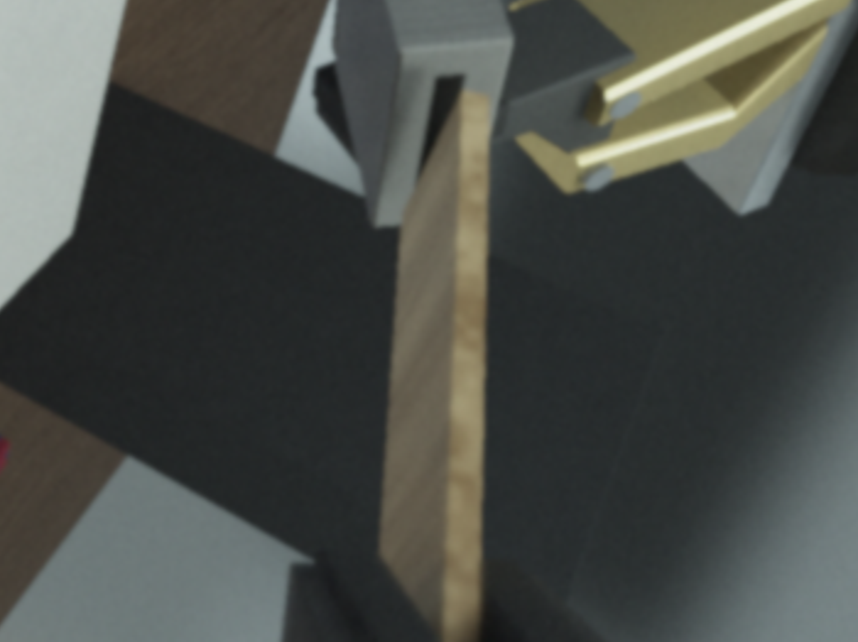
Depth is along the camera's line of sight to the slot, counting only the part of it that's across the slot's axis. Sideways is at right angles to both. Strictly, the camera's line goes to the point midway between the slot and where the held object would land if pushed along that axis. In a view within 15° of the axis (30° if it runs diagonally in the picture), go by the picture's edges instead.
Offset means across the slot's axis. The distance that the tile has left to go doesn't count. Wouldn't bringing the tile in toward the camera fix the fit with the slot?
No
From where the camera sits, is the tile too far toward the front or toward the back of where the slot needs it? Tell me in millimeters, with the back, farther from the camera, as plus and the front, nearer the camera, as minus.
-2 mm
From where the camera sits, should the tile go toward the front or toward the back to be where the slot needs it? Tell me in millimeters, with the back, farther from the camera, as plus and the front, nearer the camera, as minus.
+2 mm
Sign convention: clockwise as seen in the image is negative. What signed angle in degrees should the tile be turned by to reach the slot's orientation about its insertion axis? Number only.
10
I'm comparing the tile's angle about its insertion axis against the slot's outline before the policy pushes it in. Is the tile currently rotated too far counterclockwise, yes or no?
No.
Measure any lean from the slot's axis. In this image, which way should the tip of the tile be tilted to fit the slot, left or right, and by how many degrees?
Left, 12 degrees
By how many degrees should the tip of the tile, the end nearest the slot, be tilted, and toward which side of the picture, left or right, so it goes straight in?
12° to the left
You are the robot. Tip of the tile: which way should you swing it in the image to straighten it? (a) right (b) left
b
